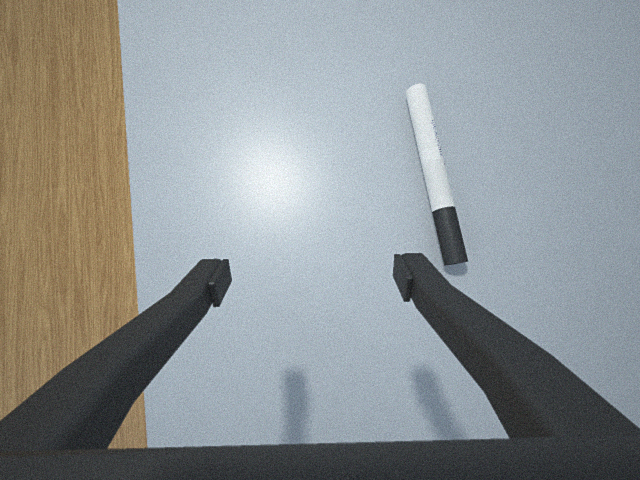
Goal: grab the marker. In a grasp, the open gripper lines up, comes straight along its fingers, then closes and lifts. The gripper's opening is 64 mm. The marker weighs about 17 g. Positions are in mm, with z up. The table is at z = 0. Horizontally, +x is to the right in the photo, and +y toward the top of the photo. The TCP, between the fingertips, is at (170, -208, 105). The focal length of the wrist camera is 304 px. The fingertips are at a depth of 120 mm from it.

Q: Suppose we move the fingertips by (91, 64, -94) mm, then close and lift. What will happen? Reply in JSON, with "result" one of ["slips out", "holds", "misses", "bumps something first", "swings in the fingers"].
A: {"result": "holds"}
